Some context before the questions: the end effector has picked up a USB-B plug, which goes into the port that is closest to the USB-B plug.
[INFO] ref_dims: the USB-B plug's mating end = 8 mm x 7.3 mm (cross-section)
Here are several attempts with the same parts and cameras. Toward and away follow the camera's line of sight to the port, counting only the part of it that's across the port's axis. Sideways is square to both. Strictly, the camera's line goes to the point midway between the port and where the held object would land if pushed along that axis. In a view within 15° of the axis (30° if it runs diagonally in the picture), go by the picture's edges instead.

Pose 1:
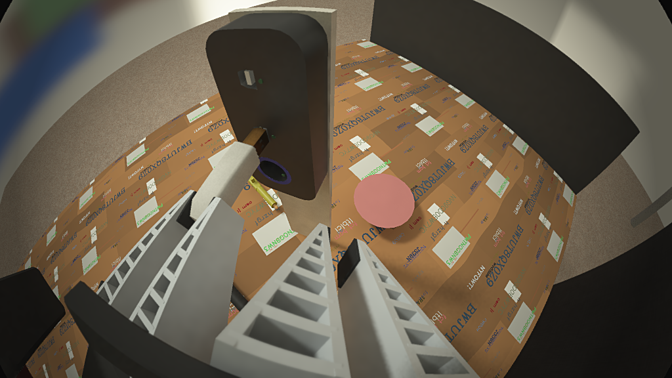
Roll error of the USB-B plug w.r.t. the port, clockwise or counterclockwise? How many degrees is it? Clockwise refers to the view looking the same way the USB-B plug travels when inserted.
0°
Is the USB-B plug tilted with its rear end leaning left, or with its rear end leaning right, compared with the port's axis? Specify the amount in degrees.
0°
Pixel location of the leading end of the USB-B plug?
(261, 133)
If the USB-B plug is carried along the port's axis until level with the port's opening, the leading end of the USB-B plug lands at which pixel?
(261, 133)
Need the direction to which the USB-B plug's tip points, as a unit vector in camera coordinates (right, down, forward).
[0.35, -0.80, 0.49]

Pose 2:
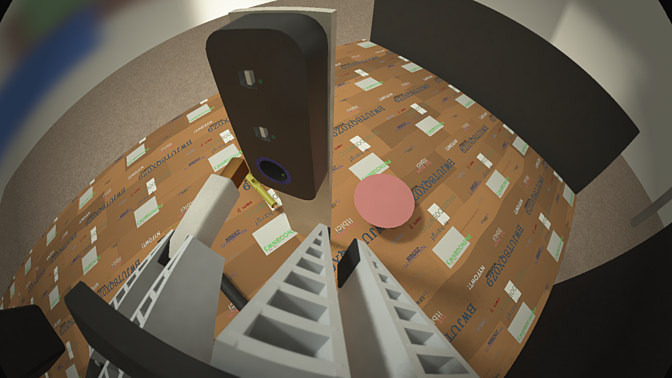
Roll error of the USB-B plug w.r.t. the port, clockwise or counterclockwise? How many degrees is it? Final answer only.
Counterclockwise, 3°
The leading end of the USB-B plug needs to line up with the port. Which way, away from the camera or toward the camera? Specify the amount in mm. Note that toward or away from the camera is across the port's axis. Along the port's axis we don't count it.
Toward, 1 mm
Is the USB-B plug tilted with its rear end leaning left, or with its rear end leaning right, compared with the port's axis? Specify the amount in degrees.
Right, 1°
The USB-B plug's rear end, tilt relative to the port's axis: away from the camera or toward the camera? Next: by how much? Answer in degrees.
Toward, 3°
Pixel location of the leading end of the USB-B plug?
(240, 163)
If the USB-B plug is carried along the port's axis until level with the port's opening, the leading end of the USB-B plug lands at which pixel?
(261, 135)
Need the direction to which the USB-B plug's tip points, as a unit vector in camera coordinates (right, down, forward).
[0.31, -0.79, 0.53]

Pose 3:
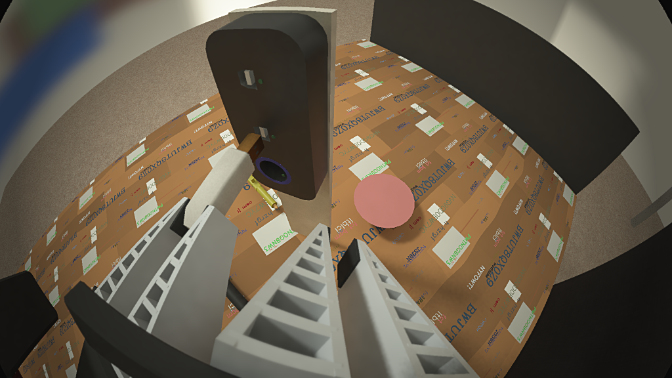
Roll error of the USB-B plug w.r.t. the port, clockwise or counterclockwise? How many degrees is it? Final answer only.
0°
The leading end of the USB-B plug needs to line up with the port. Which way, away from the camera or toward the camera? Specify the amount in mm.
0 mm
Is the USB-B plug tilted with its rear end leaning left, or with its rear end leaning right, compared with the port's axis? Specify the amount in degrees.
0°
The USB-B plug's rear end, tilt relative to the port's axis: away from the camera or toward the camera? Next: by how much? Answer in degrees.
0°
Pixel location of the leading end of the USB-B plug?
(256, 139)
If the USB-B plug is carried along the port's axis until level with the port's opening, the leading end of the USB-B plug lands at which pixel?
(261, 133)
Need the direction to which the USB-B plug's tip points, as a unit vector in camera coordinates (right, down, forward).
[0.36, -0.80, 0.49]

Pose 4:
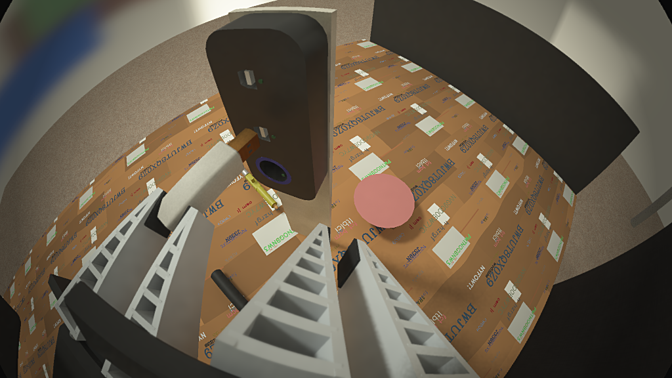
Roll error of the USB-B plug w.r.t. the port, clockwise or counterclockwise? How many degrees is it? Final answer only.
Clockwise, 6°
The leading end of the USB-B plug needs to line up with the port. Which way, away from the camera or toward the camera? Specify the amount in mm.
Away, 9 mm
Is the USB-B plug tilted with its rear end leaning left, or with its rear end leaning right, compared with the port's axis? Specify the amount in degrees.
Left, 9°
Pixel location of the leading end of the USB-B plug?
(253, 135)
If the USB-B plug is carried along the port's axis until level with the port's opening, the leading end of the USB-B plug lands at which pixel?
(264, 121)
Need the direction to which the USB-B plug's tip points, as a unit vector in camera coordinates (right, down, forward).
[0.53, -0.71, 0.45]

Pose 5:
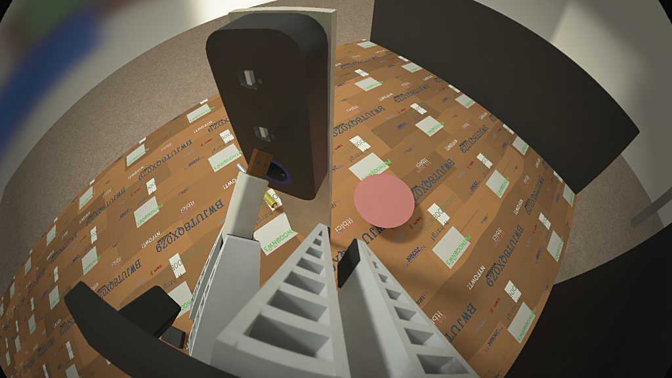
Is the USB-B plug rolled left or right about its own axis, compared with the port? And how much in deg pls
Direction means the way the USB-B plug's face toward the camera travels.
Left, 36°
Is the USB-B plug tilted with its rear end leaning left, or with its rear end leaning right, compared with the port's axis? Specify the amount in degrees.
Right, 17°
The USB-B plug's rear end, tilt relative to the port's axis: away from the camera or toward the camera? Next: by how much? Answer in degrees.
Away, 27°
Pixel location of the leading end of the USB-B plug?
(262, 150)
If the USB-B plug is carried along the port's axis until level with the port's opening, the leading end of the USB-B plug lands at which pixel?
(271, 139)
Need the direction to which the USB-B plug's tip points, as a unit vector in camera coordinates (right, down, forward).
[0.33, -0.94, -0.04]
